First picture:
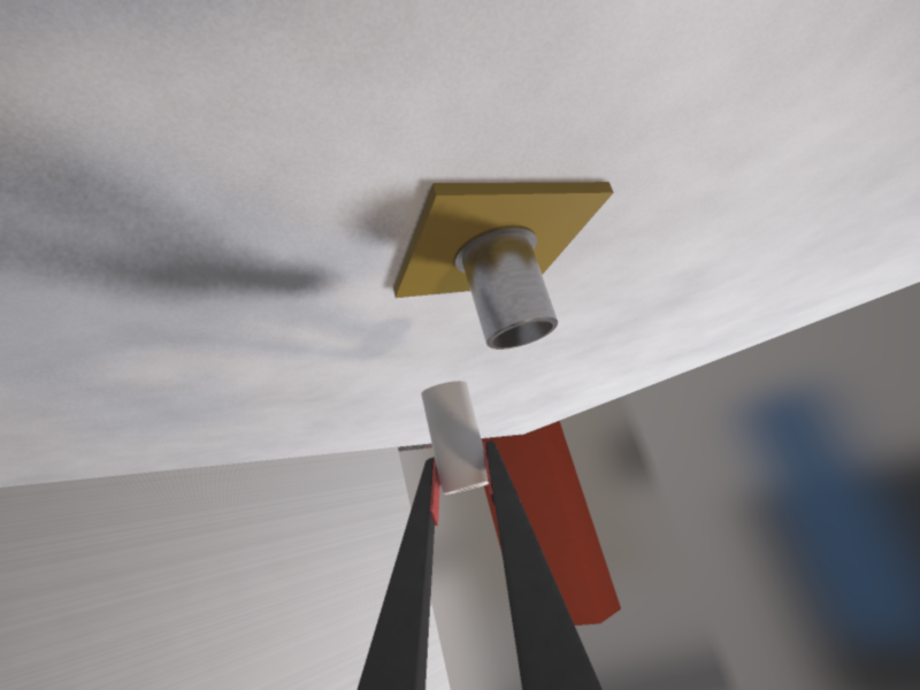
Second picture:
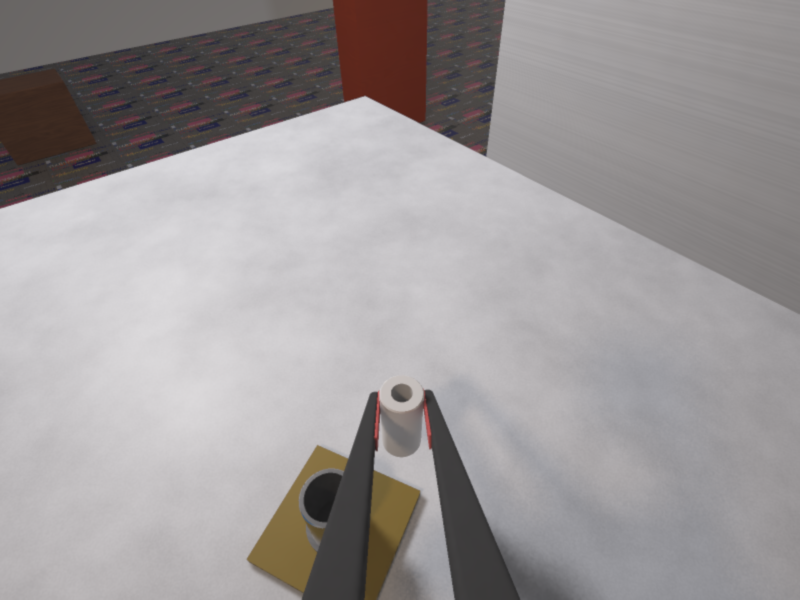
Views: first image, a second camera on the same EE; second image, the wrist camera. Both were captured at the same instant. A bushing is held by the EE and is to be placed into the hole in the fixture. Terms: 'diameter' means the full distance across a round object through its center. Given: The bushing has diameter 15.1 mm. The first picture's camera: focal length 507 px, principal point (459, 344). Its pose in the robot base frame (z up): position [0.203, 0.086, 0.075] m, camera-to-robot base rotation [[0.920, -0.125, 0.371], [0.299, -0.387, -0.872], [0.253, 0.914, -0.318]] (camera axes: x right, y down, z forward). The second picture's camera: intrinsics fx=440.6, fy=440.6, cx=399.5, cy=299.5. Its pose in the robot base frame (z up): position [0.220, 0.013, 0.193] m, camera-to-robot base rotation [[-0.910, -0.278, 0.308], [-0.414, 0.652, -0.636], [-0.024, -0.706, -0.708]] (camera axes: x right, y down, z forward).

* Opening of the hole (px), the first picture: (522, 335)
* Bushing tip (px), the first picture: (444, 388)
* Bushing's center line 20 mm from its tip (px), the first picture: (458, 451)
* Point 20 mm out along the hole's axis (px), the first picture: (544, 402)
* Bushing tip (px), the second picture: (401, 438)
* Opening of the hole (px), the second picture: (327, 496)
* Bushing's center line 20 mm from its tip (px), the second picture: (401, 410)
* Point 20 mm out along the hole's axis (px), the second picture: (319, 472)
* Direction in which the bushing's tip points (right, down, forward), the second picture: [0.00, 0.71, 0.70]
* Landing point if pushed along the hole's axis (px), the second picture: (401, 443)
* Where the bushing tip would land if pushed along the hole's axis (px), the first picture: (441, 378)
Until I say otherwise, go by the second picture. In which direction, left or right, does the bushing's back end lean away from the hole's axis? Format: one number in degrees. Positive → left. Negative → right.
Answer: -1.5
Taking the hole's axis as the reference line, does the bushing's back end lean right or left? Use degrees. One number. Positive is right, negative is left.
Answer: +1.5
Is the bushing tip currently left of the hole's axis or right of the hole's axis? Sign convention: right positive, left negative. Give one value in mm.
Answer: +30.5
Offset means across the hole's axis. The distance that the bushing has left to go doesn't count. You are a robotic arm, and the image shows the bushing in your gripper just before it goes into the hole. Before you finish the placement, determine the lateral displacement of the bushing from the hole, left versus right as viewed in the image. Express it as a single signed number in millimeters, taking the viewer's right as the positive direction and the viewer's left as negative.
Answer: +30.5 mm
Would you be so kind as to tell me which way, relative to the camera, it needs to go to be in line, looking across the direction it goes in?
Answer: Toward the camera
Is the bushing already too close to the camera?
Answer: No
